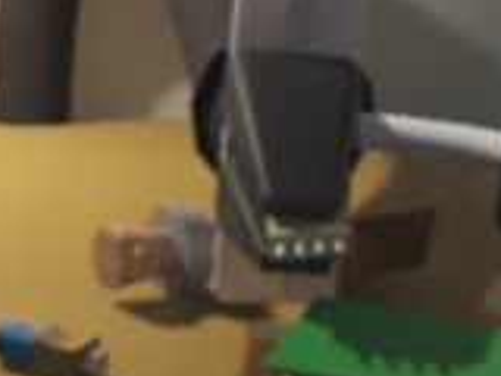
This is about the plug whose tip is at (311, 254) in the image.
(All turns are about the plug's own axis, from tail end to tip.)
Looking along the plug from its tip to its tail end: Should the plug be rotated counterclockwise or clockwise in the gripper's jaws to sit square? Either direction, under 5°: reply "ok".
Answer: Clockwise
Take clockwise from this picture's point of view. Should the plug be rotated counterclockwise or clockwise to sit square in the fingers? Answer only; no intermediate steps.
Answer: Clockwise
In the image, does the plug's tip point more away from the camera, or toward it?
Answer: Toward
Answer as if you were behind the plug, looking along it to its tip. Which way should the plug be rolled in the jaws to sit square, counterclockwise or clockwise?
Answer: Counterclockwise
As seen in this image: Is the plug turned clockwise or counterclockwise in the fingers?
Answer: Counterclockwise
